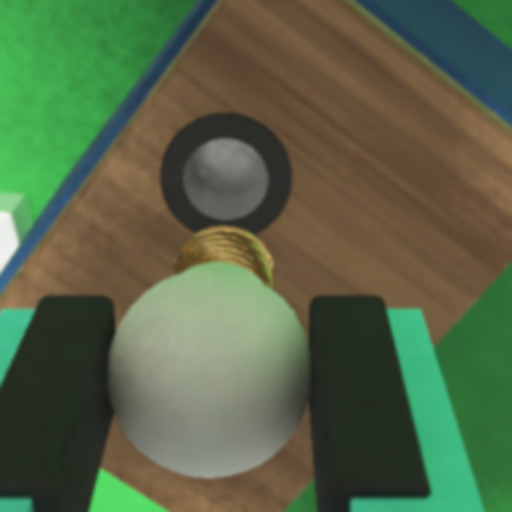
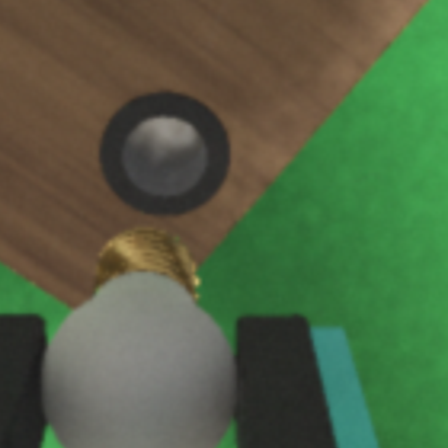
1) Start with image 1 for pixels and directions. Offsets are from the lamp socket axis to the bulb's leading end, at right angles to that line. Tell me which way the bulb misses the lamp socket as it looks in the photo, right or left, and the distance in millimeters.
Right, 1.4 millimeters

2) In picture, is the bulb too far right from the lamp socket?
Yes

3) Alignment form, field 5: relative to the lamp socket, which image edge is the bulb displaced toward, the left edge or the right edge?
Right edge

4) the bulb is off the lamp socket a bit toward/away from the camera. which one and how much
toward, 0.7 mm

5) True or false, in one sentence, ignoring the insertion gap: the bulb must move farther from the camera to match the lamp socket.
True, it must move farther from the camera.
